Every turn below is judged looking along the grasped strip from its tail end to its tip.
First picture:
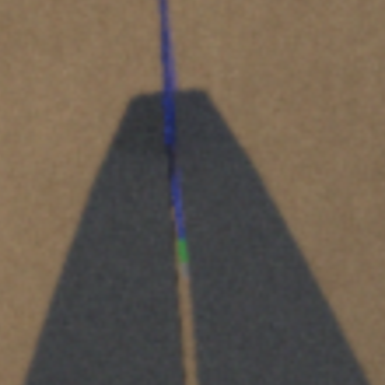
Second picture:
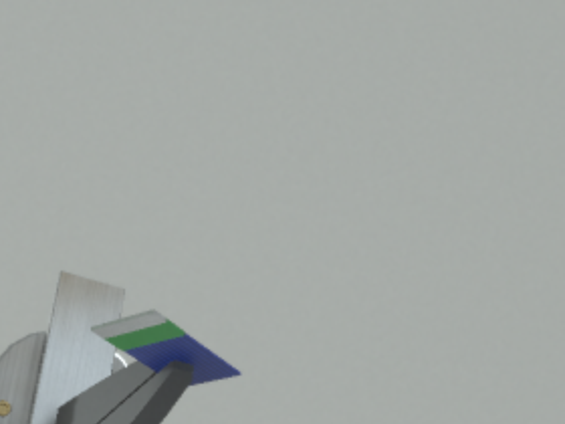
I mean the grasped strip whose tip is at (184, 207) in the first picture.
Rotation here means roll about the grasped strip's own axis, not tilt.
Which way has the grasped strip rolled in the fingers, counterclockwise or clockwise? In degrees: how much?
clockwise, 3°
